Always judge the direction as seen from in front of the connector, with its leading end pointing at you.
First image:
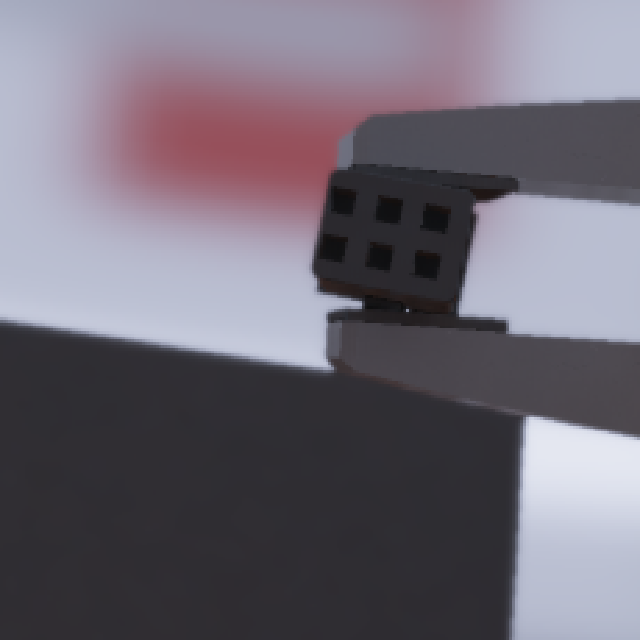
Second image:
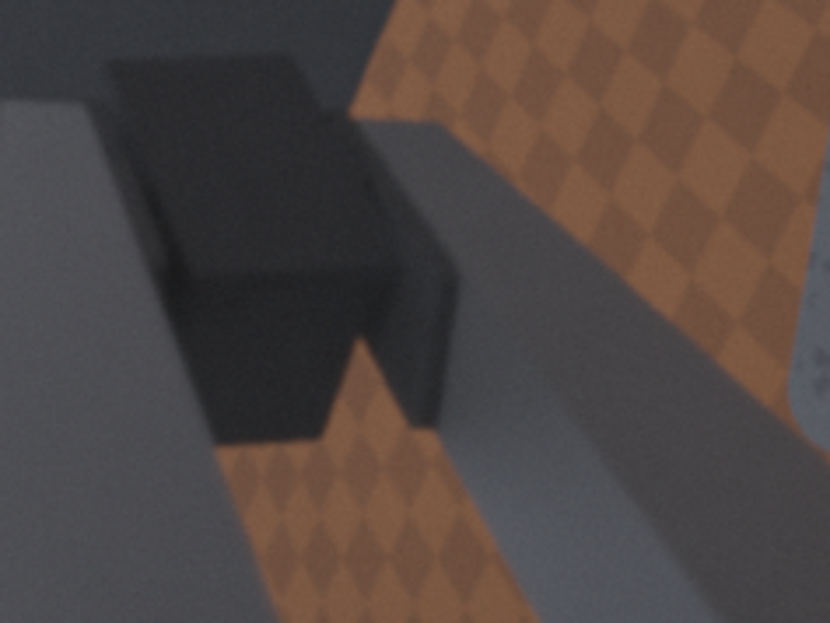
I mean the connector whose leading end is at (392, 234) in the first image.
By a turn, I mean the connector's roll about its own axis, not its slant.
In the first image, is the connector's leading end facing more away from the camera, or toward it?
toward

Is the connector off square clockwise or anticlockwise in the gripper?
clockwise
